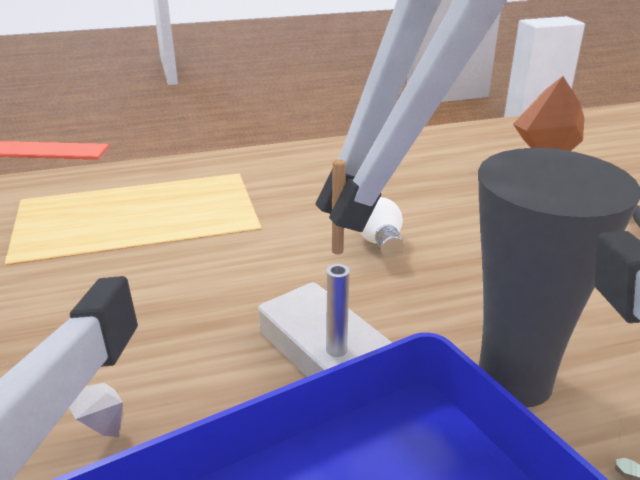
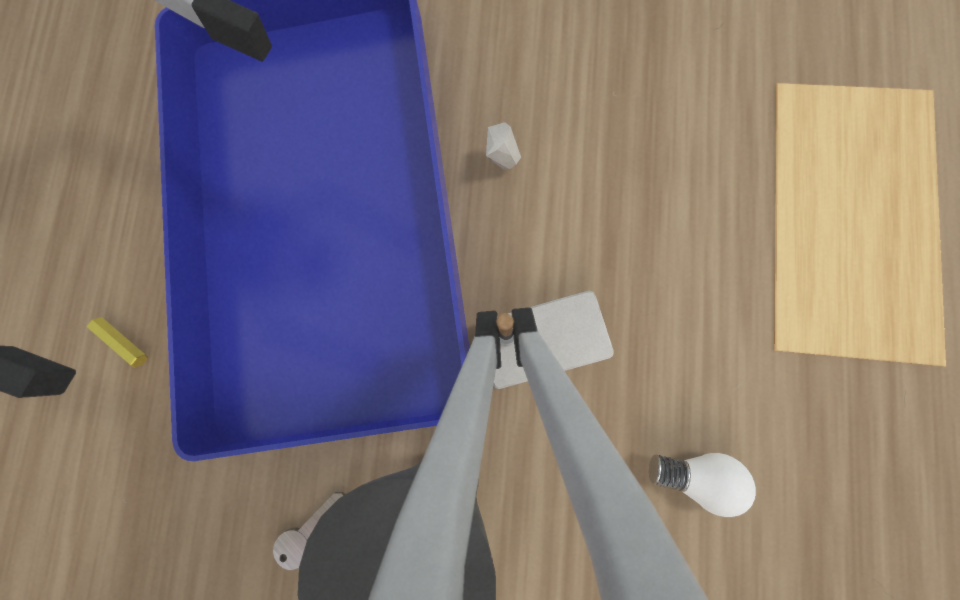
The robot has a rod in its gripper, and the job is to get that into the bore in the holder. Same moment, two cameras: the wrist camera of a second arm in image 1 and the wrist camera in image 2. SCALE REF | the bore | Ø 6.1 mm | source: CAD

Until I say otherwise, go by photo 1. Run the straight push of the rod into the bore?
Yes. It's lined up and straight, so slide it straight in.
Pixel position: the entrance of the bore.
[338, 270]
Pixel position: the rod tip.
[337, 252]
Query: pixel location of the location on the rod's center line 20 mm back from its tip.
[338, 207]
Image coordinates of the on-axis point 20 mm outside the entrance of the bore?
[338, 227]
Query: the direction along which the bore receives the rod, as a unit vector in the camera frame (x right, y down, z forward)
[0.00, 0.85, 0.52]
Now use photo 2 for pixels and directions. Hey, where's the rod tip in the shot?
[506, 330]
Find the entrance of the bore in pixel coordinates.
[505, 332]
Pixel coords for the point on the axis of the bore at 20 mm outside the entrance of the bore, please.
[505, 328]
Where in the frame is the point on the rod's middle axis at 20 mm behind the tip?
[505, 326]
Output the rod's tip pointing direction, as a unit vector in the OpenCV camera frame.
[0.07, 0.14, 0.99]
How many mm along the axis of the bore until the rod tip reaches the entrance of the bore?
9 mm
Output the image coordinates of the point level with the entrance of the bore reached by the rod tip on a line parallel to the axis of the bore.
[506, 331]
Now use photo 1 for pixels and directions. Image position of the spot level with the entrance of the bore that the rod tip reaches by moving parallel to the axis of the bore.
[337, 270]
